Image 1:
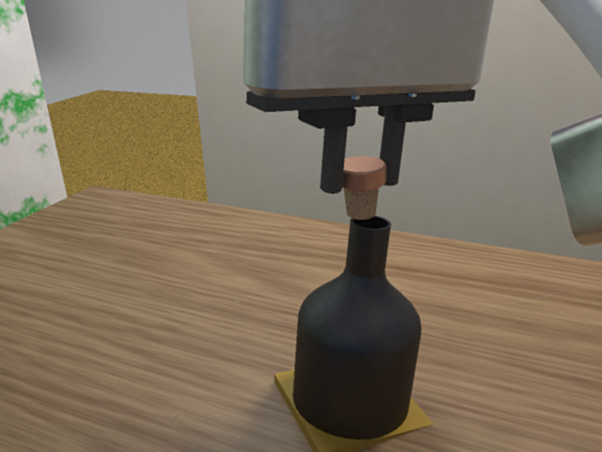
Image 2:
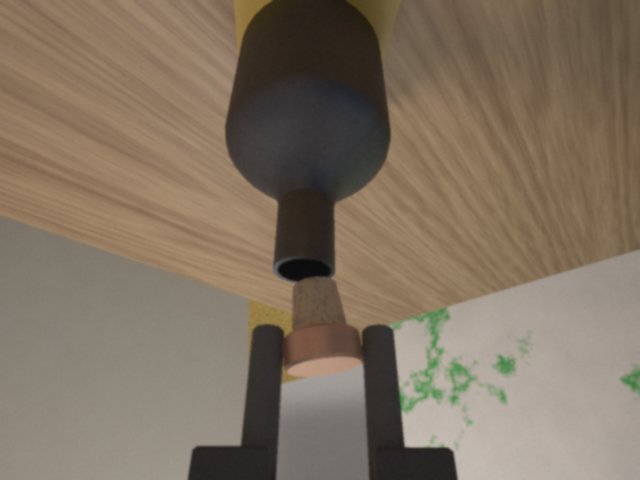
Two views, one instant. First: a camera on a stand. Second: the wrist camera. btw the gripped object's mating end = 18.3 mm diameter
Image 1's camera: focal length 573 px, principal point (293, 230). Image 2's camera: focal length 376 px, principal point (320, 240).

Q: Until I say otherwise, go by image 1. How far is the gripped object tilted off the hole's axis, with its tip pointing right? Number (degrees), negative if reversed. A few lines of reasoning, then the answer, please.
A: Tip at (361, 213)
20 mm back along its center line: (361, 178)
If it were straight, that would be at (365, 177)
The difference has a component of 3.7 px left
At about 1.92 px/mm, that's 3.7 / 1.92 = 1.9 mm
Its tail end leans asin(1.9 / 20) = 5° that way, so its tip points right
Final answer: 5
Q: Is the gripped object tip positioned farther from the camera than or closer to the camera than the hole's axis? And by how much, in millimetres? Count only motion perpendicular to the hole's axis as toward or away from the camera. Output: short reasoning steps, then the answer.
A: Image 1: tip at (361, 213), hole at (370, 222)
Image 2: tip at (314, 286), hole at (304, 271)
Let g be the gap along the axis, d the offset away from image 1's camera, and s the offset to the right in image 1
s ≈ -5.5 mm
In image 1 it looks 4.2 mm out along the axis: 0.93 g + 0.36 d = 4.2
In image 2 it looks 3.9 mm across the axis (right is positive): -0.56 d - 0.83 s = 3.9
Solving: g = 4.1 mm, d = 1.2 mm
Final answer: farther, 1.2 mm
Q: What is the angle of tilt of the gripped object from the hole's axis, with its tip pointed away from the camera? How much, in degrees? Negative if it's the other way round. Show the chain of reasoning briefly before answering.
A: Tip at (361, 213)
20 mm back along its center line: (361, 178)
If it were straight, that would be at (365, 177)
The difference has a component of 0.9 px closer to the camera
At about 0.57 px/mm, that's 0.9 / 0.57 = 1.6 mm
Its tail end leans asin(1.6 / 20) = 5° that way, so its tip points farther from the camera
Final answer: 5
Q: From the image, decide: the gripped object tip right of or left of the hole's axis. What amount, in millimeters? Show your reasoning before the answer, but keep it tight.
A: Tip at (361, 213), hole at (370, 222)
Gap along the axis ≈ 4.1 mm
Pushed straight in, it lands at (360, 220)
Its miss has a component of 10.3 px left
Scale that way ≈ 1.87 px/mm
Offset = 10.3 / 1.87 = 5.5 mm
Final answer: left, 5.5 mm
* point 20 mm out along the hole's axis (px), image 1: (374, 186)
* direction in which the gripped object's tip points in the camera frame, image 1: [0.05, 0.89, 0.45]
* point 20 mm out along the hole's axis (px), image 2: (302, 326)
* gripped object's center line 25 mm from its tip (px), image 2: (323, 357)
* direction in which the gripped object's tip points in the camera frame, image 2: [-0.12, -0.85, 0.52]
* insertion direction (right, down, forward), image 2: [0.01, -0.86, 0.52]
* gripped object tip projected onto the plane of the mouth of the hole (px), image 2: (314, 276)
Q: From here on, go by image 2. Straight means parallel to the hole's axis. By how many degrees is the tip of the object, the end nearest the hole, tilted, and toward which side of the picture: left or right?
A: 7° to the left
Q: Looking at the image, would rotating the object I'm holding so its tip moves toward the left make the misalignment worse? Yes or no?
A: Yes
